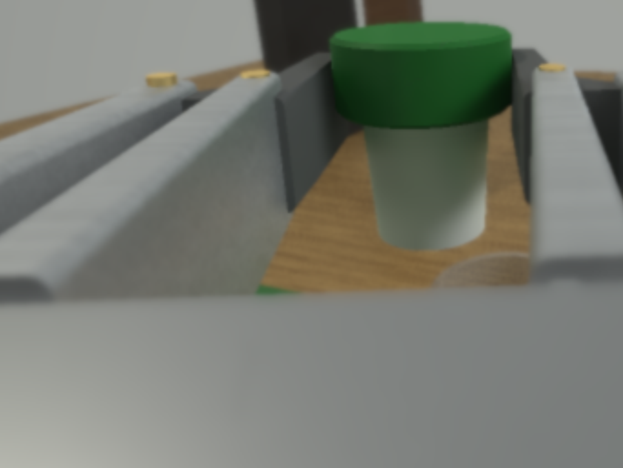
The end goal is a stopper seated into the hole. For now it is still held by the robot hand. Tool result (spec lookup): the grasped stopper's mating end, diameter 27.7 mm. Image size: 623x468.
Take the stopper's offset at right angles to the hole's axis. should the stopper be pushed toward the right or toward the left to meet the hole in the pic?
toward the right
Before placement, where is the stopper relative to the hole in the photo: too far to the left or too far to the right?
It's too far to the left.
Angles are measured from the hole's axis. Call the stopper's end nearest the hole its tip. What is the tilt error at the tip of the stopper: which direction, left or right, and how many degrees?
Left, 2°
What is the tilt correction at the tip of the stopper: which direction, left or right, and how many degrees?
Right, 2°
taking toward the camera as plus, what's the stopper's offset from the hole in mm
-17.0 mm
